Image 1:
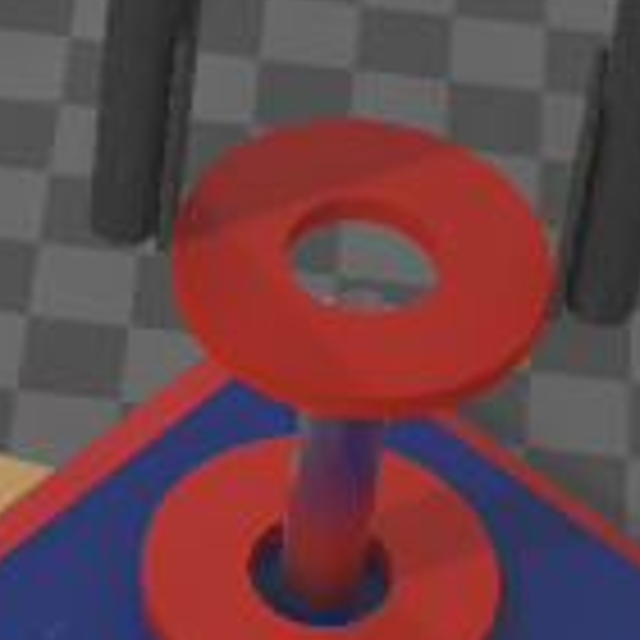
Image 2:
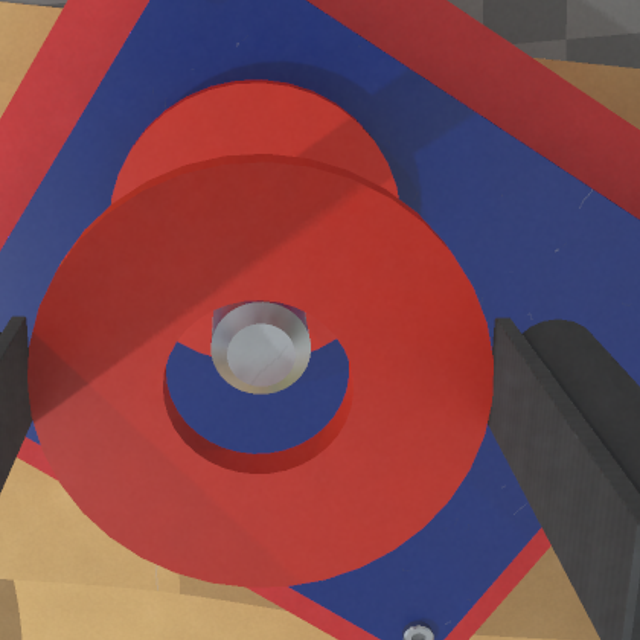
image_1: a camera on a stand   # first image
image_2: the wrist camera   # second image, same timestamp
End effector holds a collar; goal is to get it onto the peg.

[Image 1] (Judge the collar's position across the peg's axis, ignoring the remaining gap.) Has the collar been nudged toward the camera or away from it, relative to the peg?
Away from it
